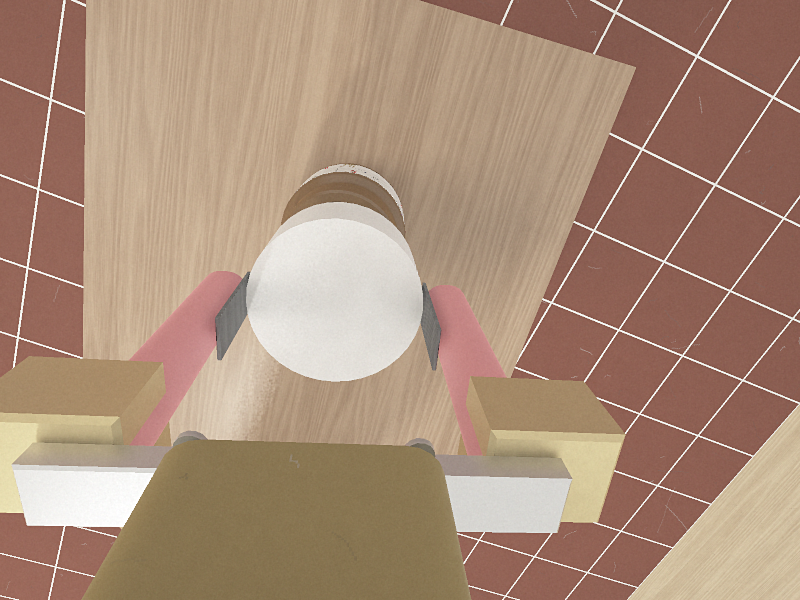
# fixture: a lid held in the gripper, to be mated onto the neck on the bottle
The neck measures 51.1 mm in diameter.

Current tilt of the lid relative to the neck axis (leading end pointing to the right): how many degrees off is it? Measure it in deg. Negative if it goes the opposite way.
-2.0

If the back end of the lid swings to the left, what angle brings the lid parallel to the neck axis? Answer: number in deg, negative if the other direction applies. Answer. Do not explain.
2.0
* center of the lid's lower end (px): [340, 277]
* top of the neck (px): [338, 250]
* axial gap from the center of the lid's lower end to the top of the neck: 32 mm
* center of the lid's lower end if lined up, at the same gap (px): [330, 276]
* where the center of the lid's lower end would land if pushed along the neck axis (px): [346, 251]
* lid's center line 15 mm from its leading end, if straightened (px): [336, 293]
